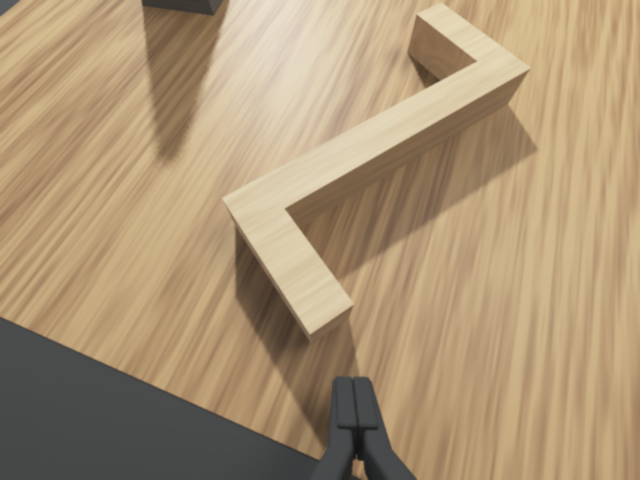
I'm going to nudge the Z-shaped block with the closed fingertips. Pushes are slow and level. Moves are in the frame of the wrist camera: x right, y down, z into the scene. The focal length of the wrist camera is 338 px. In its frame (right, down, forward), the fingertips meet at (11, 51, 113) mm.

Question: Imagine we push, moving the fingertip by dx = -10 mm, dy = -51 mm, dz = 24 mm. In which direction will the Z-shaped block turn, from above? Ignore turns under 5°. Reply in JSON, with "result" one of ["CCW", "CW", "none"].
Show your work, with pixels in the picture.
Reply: The push goes from (351, 391) to (320, 240).
In the picture, it goes mostly up.
The center of mass is at (387, 143). Projected to the push's height, it's at (389, 135).
The push's line passes left of the center of mass.
Pushing up, left of the center of mass, turns it clockwise.
Answer: {"result": "CW"}

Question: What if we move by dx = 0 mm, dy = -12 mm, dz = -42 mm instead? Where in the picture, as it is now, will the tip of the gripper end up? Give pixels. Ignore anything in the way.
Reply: (370, 426)
